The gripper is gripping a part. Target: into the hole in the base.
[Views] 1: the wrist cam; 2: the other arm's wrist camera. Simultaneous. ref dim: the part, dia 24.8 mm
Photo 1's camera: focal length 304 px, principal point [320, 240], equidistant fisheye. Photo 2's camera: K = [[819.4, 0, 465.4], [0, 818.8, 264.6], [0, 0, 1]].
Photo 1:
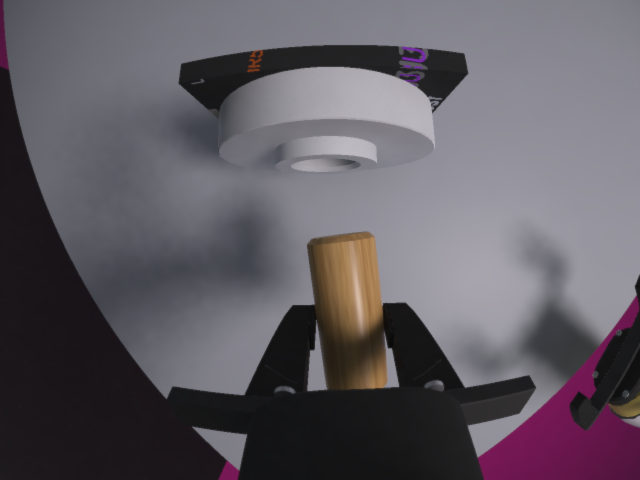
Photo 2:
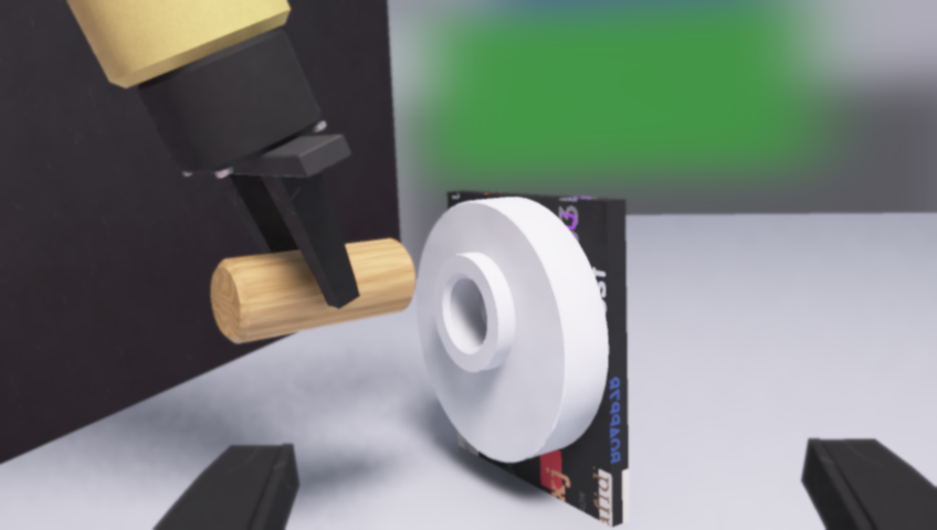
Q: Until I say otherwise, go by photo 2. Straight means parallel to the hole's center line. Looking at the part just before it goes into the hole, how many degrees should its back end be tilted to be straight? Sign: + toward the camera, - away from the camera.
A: -6°
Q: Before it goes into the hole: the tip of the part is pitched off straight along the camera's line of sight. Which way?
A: Away from the lens
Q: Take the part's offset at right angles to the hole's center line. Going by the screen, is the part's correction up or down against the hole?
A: The correction is down on the screen.
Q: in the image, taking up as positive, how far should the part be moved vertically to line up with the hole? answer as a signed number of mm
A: -17 mm
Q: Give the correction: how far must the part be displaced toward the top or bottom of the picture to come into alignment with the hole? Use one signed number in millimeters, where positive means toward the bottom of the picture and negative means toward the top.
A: +17 mm
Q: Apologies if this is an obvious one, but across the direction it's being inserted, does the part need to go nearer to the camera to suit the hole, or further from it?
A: further
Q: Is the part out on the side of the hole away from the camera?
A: No
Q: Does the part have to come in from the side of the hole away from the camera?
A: No
